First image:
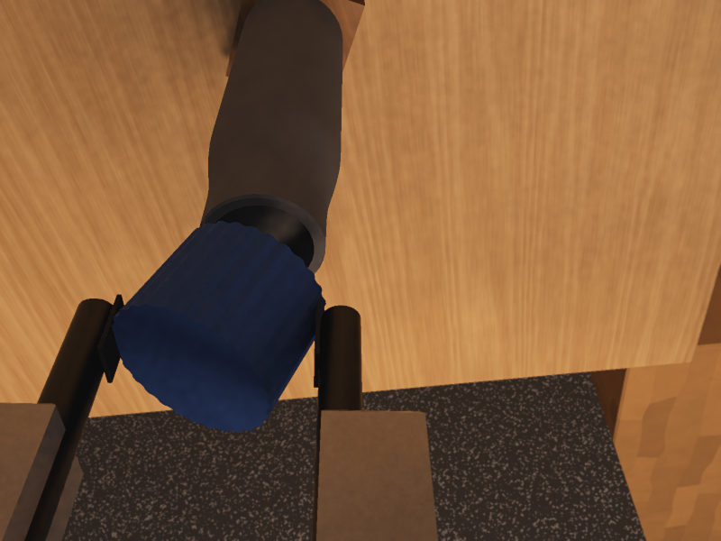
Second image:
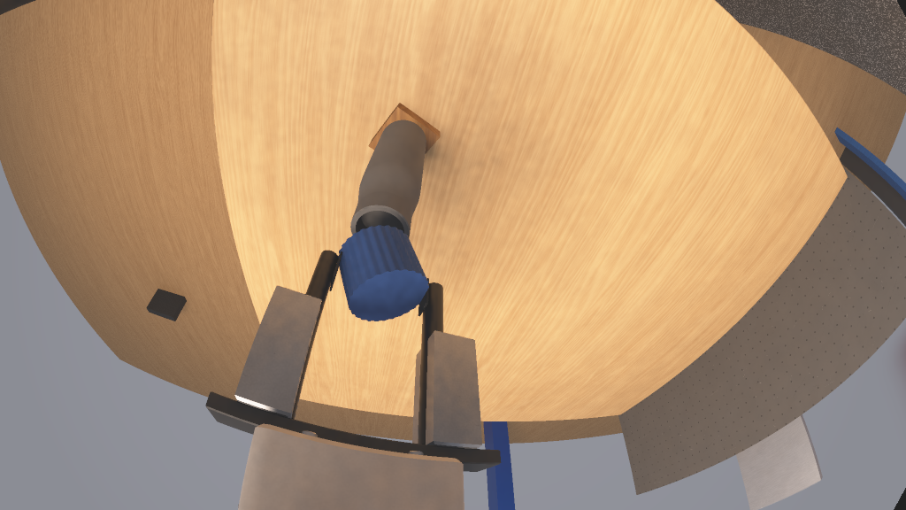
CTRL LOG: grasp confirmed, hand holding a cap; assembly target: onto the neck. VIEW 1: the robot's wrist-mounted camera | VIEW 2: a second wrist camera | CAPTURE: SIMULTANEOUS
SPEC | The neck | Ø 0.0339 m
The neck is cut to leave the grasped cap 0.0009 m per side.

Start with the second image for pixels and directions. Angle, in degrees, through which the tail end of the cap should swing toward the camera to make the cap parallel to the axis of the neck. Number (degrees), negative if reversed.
0
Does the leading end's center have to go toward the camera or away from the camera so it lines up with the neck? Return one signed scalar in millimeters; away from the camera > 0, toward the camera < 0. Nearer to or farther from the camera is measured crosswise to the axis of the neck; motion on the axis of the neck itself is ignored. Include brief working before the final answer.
The second image: leading end at (374, 253), neck at (379, 231)
The first image: leading end at (253, 286), neck at (261, 247)
Let g be the gap along the axis, d the offset away from the second image's camera, and s the offset to the right in the second image
s ≈ 0.1 mm
In the second image it looks 12.1 mm out along the axis: 0.63 g + 0.77 d = 12.1
In the first image it looks 9.7 mm out along the axis: 0.65 g - 0.74 d + 0.19 s = 9.7
Solving: g = 17.0 mm, d = 1.8 mm
So: -1.8
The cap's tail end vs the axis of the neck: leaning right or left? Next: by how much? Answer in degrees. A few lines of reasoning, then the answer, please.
Leading end at (374, 253)
20 mm back along its center line: (384, 283)
If it were straight, that would be at (368, 281)
The difference has a component of 16.1 px right
At about 2.07 px/mm, that's 16.1 / 2.07 = 7.8 mm
Its tail end leans asin(7.8 / 20) = 23° that way, so its leading end points left
So: 23 degrees right
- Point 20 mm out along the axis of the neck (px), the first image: (253, 300)
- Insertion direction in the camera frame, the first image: [-0.01, -0.67, 0.75]
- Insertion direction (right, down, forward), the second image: [-0.01, -0.67, 0.75]
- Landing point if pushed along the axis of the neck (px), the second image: (379, 233)
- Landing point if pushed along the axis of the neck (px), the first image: (260, 242)
